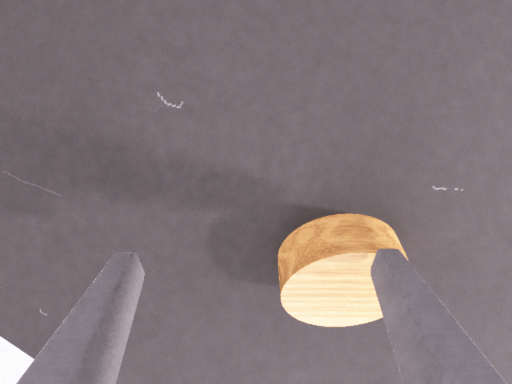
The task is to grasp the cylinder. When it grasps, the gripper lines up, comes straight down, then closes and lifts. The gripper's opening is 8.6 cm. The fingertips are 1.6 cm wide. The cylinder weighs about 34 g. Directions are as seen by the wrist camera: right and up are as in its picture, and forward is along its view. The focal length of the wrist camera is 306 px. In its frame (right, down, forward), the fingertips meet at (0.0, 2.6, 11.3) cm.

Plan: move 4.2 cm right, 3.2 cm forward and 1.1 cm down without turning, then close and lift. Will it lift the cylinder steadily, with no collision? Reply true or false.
true

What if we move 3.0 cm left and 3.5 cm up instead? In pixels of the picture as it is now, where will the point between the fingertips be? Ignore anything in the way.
(175, 166)
